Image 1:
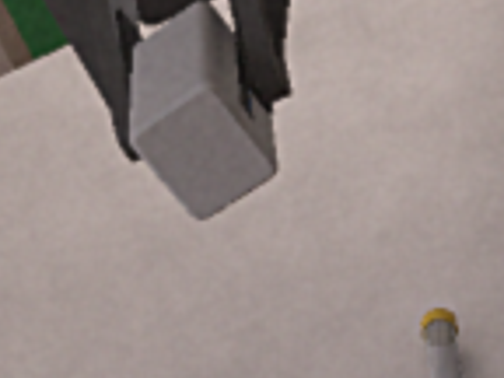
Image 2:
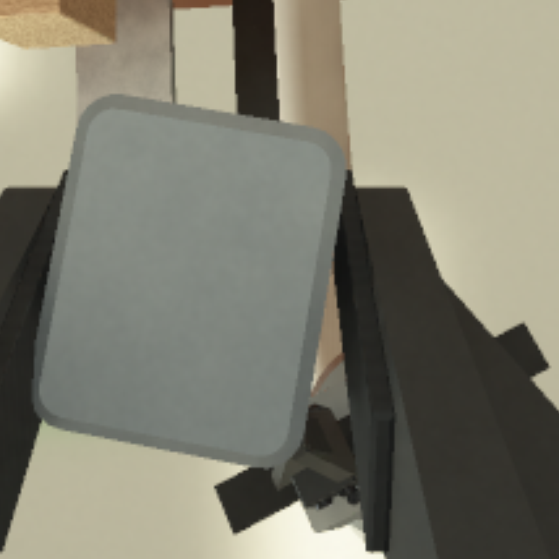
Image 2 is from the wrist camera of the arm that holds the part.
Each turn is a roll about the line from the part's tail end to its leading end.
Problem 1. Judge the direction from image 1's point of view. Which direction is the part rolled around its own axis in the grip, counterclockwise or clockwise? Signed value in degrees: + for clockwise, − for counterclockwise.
-10
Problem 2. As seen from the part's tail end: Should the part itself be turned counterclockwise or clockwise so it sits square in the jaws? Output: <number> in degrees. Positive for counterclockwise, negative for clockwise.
10
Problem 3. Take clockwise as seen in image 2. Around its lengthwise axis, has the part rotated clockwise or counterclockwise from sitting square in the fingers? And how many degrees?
Clockwise, 10°
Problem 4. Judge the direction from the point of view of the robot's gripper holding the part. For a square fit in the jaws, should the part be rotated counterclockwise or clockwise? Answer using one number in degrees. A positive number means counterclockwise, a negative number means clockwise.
10
